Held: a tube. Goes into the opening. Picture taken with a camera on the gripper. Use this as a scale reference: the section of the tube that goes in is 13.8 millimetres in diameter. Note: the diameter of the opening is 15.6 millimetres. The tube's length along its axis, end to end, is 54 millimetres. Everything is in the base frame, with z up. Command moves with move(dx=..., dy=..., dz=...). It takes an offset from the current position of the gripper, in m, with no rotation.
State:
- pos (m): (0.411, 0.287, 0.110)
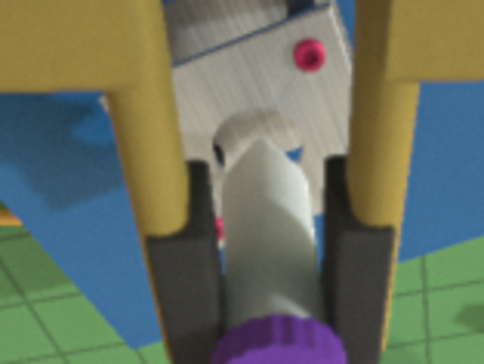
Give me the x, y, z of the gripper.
(0.411, 0.287, 0.110)
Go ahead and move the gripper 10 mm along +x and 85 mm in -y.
move(dx=0.010, dy=-0.085, dz=0.000)
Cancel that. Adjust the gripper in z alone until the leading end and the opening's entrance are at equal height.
move(dx=0.000, dy=0.000, dz=0.000)
